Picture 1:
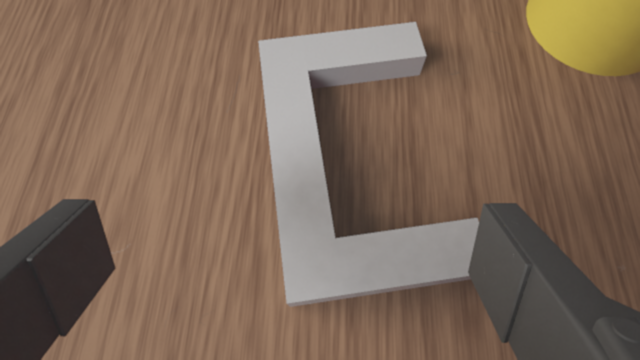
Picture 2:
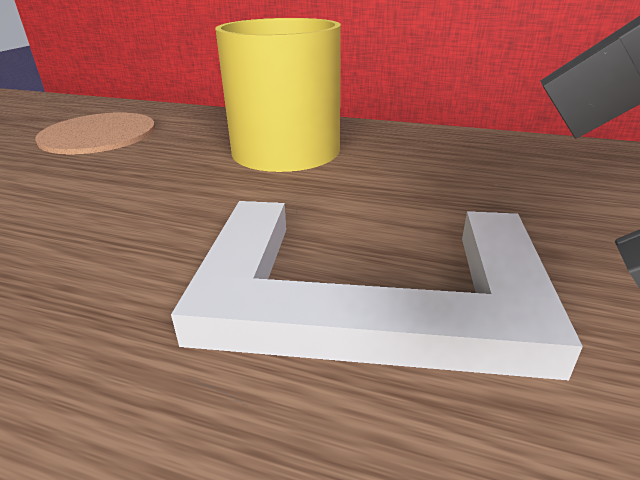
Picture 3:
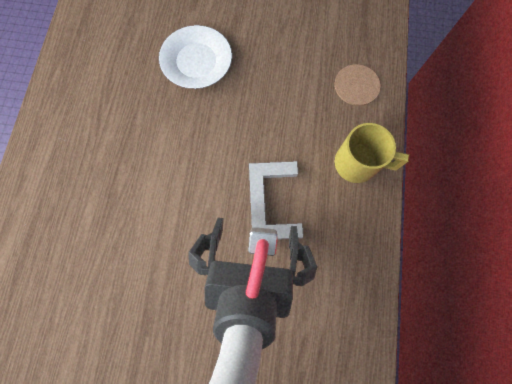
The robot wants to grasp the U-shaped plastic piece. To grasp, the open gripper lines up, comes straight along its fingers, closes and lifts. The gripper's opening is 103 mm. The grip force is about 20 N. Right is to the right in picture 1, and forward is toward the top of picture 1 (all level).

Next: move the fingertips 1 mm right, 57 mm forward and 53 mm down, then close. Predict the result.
It's held firmly, and lifts cleanly.

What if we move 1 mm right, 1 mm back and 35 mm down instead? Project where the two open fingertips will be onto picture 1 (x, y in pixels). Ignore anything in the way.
[157, 261] and [442, 264]
